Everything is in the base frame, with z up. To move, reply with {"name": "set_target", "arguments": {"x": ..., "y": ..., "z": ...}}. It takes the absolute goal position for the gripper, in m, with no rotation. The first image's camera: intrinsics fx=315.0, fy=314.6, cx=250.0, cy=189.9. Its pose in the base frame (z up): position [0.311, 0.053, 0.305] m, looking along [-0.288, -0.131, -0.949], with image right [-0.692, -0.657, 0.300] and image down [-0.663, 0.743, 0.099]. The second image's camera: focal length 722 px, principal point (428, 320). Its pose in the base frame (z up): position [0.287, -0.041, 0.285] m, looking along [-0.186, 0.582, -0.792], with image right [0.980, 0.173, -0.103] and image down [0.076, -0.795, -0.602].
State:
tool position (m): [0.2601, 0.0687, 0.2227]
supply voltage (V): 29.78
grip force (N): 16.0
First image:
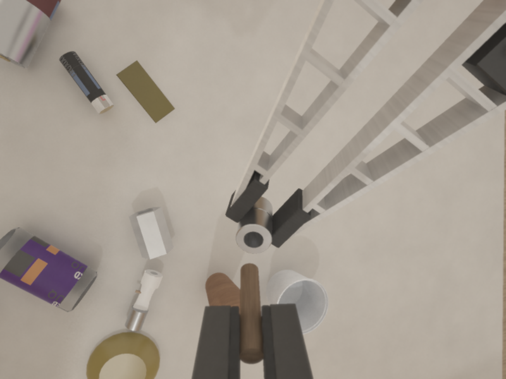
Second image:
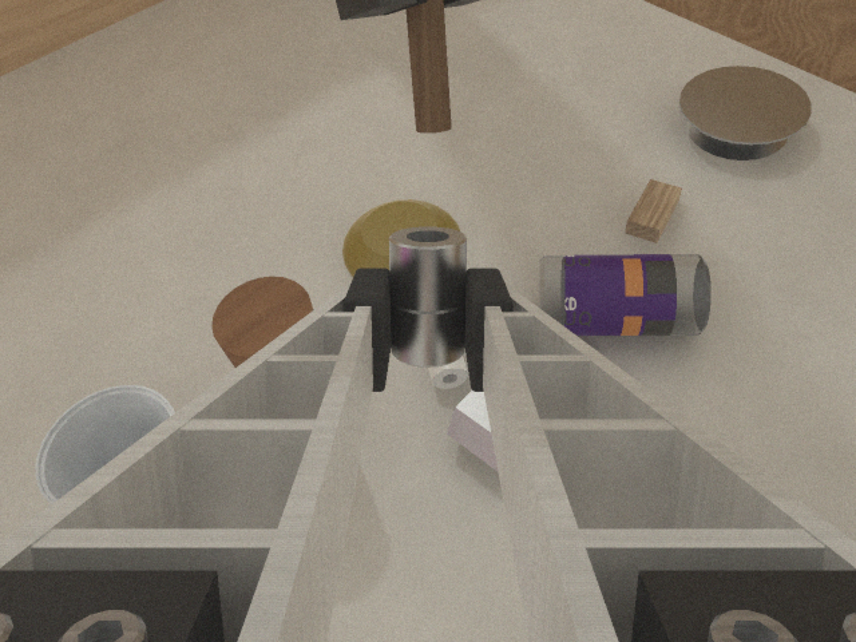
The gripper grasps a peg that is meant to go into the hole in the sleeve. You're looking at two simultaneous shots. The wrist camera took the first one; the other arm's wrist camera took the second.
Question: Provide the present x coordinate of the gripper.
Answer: 0.2601

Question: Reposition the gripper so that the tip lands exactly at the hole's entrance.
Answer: {"name": "set_target", "arguments": {"x": 0.2588, "y": 0.0596, "z": 0.2051}}
